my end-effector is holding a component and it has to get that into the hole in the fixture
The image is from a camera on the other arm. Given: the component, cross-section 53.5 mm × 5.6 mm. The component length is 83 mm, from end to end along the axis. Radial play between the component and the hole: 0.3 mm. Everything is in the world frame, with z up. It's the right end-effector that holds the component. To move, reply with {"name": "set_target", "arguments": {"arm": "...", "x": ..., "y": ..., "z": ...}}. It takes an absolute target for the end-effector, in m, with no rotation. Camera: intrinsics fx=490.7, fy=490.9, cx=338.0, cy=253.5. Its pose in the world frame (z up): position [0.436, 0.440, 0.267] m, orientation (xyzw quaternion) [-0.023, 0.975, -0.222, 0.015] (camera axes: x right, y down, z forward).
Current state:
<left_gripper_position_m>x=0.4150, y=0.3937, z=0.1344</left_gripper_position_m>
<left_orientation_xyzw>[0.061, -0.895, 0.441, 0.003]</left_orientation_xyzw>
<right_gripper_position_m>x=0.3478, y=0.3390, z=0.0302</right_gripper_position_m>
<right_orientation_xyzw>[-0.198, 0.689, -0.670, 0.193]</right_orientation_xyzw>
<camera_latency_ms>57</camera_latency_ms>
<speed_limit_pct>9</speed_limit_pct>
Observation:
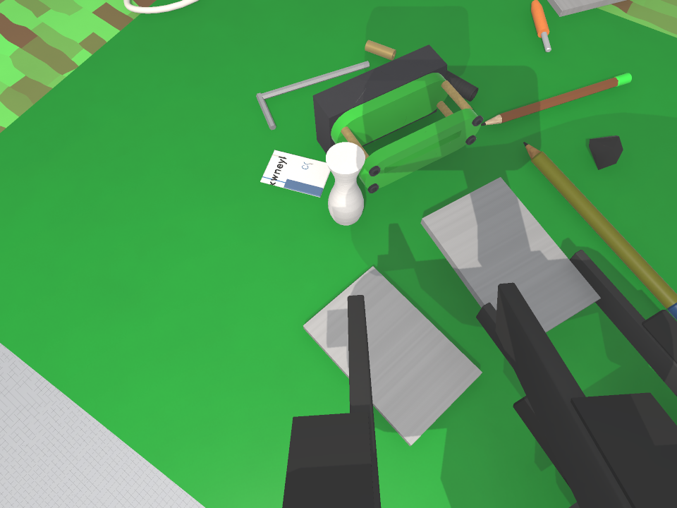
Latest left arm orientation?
[0.061, -0.895, 0.441, 0.003]

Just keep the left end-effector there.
{"name": "set_target", "arguments": {"arm": "left", "x": 0.4150, "y": 0.3937, "z": 0.1344}}
